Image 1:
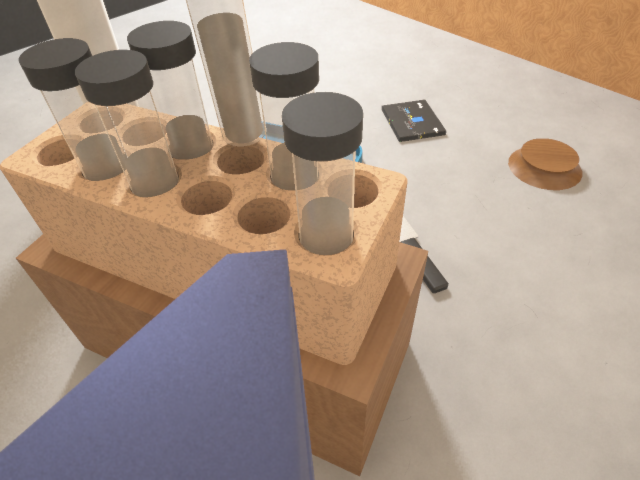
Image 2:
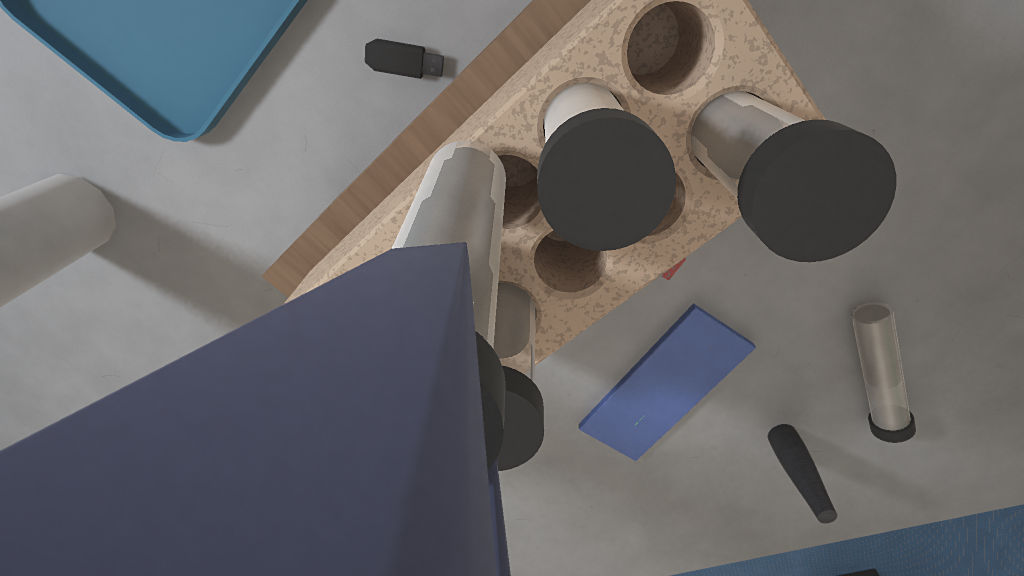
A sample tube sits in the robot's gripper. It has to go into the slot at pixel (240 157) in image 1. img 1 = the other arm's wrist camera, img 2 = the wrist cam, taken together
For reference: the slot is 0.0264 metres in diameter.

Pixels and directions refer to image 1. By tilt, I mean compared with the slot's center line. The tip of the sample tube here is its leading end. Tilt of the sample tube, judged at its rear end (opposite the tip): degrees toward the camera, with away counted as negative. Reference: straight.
2°
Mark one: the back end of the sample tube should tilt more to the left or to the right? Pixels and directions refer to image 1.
right
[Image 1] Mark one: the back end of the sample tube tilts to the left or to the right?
left
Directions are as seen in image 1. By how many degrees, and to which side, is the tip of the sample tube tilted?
2° to the right
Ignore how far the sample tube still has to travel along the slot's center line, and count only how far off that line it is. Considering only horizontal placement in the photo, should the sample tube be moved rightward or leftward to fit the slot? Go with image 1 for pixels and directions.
It should be moved leftward.
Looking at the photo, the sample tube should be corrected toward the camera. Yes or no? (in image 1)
Yes
